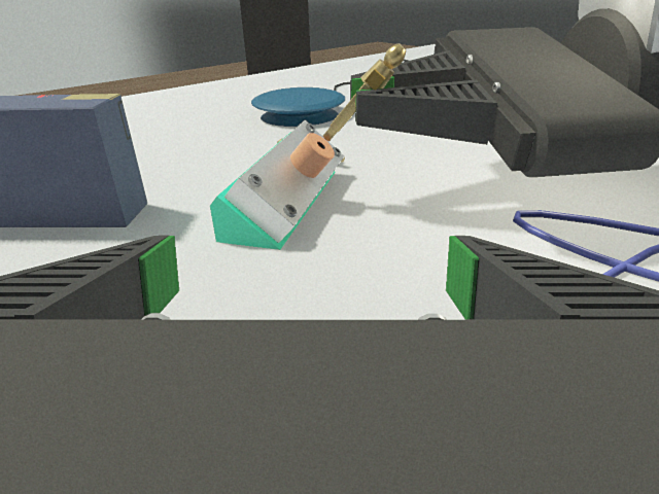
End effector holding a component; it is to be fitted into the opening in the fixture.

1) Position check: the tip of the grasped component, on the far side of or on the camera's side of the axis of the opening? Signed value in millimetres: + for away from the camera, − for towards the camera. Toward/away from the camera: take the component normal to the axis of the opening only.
3.4
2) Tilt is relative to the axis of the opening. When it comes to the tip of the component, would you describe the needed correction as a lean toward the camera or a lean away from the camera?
Away
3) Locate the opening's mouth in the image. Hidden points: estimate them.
(321,145)
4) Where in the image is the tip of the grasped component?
(326,138)
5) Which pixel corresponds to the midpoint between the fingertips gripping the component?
(353,100)
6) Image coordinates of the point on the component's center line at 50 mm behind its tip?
(396,54)
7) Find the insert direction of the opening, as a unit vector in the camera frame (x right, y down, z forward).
[-0.61, 0.58, 0.54]
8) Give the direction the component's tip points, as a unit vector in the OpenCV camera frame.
[-0.62, 0.63, 0.47]
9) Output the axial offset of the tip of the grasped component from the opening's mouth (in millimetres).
2.9 mm
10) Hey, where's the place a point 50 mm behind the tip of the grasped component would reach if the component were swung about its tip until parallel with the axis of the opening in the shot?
(396,56)
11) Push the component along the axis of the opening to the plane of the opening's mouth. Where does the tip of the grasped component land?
(322,142)
